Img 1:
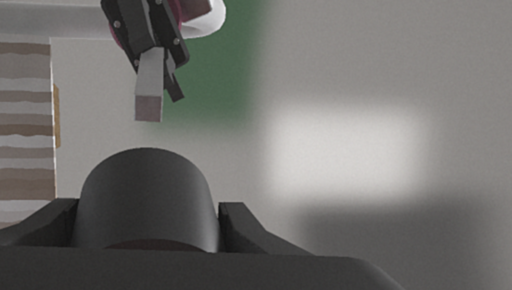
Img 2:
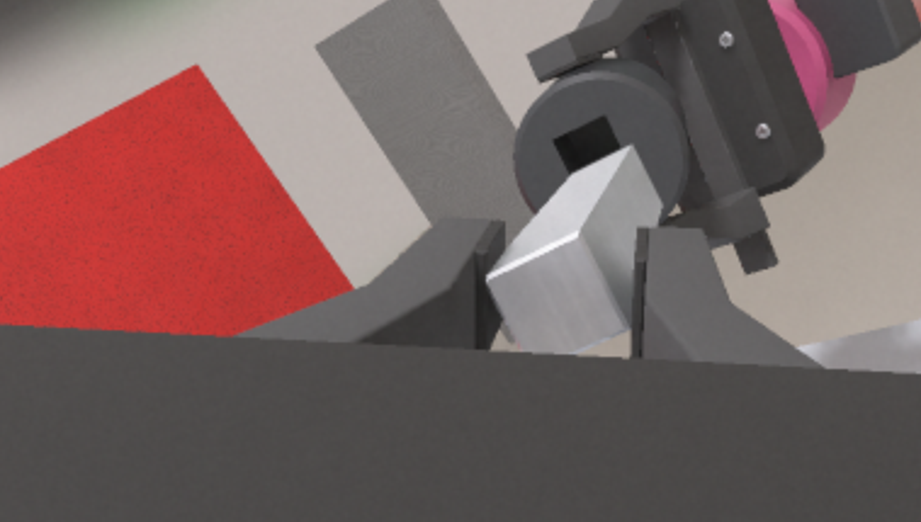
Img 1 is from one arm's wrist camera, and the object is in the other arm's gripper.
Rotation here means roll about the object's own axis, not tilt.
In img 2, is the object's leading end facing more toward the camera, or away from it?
Away
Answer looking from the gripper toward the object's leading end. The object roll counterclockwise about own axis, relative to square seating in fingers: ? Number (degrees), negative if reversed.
29
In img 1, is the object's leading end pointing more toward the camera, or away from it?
Toward
